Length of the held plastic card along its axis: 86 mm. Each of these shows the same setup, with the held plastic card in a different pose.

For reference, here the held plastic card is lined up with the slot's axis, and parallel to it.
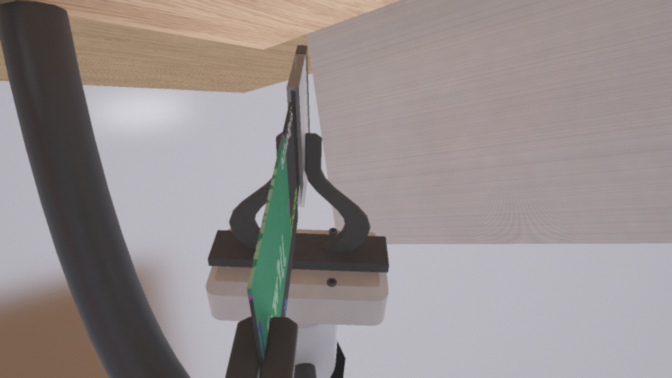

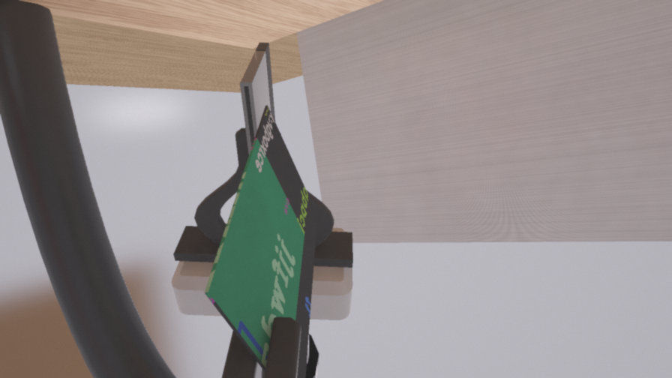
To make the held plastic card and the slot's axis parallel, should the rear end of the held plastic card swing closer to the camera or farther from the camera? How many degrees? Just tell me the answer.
0 degrees

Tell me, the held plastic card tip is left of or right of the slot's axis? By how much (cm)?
1.72 cm right

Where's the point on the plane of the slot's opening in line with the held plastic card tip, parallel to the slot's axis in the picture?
(296, 148)

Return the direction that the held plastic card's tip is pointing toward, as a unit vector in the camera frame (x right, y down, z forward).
[0.01, -0.60, 0.80]

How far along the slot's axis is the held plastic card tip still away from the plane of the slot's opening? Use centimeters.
1.19 cm

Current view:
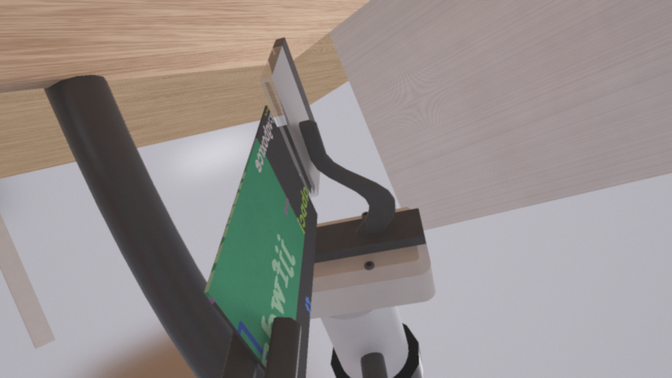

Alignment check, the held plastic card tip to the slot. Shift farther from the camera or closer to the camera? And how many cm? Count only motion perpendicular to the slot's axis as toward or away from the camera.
0.36 cm closer

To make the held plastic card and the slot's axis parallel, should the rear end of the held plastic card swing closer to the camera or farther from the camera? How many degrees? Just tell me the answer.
0 degrees

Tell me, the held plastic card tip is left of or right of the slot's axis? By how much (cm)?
0.23 cm right

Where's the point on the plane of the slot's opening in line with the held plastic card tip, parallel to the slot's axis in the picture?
(295, 151)

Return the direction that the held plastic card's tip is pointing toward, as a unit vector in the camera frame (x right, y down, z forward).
[0.01, -0.60, 0.80]

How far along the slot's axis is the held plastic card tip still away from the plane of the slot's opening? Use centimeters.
0.99 cm
